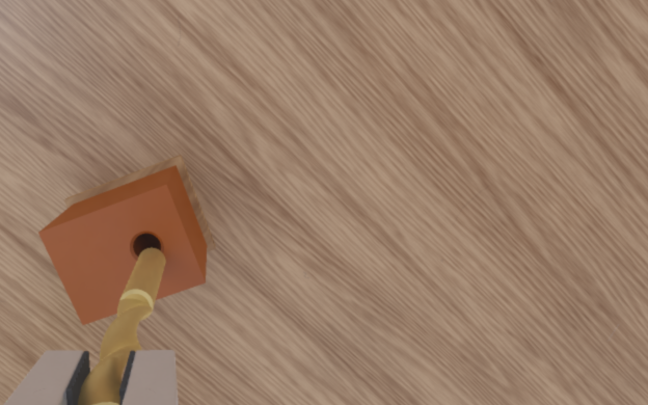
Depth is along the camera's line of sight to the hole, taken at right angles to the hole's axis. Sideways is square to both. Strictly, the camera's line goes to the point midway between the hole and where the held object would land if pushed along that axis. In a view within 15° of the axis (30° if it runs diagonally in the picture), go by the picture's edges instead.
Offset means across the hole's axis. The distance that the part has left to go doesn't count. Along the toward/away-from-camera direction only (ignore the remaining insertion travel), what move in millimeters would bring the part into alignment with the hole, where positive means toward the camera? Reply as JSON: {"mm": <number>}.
{"mm": 3}

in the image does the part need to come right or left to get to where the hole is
left

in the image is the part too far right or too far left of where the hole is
too far right

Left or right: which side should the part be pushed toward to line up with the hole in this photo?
left
